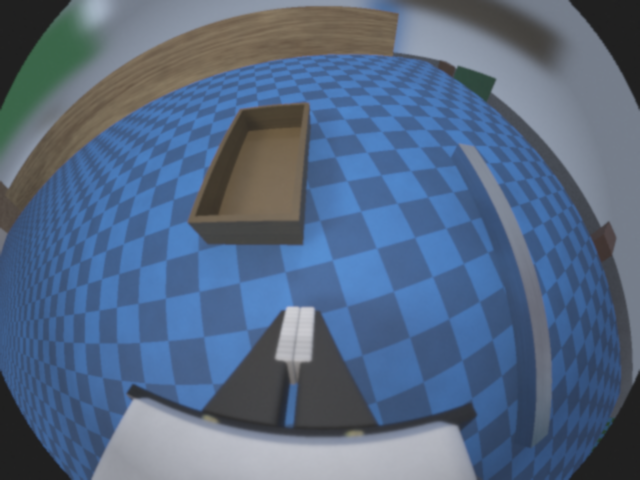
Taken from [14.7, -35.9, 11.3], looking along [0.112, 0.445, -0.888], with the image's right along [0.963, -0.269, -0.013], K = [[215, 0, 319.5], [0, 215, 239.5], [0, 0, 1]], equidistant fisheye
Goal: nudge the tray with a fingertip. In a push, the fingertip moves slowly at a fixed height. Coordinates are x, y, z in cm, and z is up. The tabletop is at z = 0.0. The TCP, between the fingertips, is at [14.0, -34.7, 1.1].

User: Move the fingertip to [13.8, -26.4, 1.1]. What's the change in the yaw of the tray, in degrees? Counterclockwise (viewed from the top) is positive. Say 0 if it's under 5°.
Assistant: 0

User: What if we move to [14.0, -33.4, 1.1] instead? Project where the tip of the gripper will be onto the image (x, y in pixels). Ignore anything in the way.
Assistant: [294, 295]
